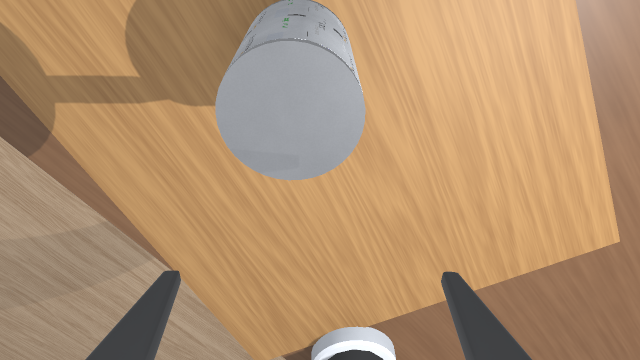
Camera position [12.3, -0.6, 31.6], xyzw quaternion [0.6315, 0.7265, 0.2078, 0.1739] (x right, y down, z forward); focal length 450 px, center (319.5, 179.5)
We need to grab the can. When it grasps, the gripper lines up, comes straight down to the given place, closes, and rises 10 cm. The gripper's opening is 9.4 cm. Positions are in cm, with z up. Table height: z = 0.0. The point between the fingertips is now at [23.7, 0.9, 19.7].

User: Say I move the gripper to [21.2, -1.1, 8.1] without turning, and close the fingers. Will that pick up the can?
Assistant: Yes

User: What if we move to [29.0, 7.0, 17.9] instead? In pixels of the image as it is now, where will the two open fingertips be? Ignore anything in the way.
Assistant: [327, 348] and [528, 348]

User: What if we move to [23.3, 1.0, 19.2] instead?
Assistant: [185, 261] and [443, 262]
